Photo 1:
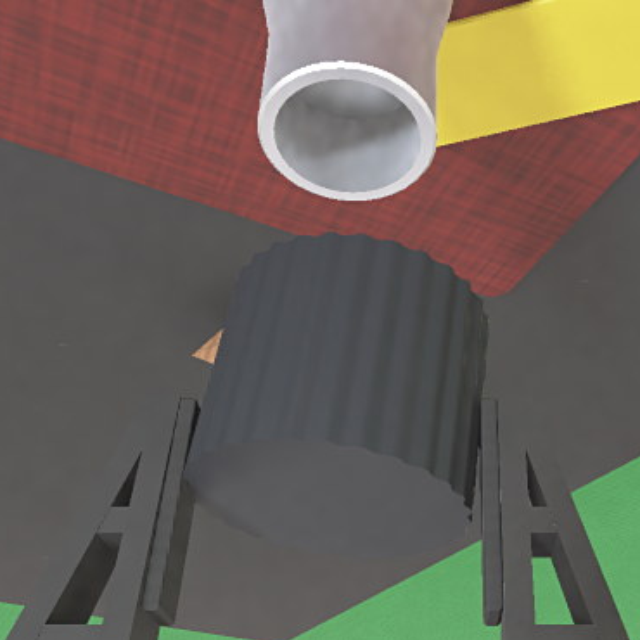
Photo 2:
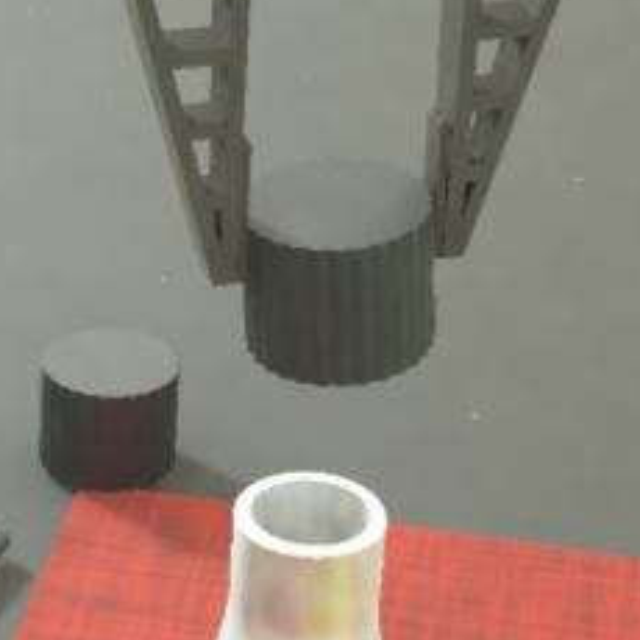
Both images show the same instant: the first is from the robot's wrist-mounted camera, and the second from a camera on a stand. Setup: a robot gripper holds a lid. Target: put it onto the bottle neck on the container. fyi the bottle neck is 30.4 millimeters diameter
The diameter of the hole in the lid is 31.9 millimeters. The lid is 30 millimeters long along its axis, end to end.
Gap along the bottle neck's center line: 39 mm
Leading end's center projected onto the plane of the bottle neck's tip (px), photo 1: x=371, y=130
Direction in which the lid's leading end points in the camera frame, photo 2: [0.03, 0.86, 0.52]
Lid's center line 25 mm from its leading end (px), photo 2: x=336, y=224
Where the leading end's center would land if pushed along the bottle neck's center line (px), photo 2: x=326, y=504
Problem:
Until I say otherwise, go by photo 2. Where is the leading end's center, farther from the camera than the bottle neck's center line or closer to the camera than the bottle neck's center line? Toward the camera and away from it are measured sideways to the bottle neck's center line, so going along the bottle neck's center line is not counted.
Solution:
Farther
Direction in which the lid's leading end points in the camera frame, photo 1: [0.09, -0.87, 0.49]
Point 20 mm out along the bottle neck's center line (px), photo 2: x=317, y=427
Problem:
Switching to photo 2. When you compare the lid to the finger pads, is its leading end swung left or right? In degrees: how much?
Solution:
Right, 5 degrees
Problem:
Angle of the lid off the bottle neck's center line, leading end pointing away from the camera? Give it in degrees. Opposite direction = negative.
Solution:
2
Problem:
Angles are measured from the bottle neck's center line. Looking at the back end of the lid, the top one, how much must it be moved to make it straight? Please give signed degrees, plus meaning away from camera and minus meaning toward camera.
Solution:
+2°
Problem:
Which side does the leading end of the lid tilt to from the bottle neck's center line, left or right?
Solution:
Right
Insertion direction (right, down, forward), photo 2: [-0.07, 0.87, 0.48]
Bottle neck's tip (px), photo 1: x=348, y=139
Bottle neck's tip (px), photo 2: x=310, y=512
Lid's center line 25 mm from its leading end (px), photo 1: x=335, y=472
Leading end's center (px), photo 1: x=362, y=318
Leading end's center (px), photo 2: x=340, y=336
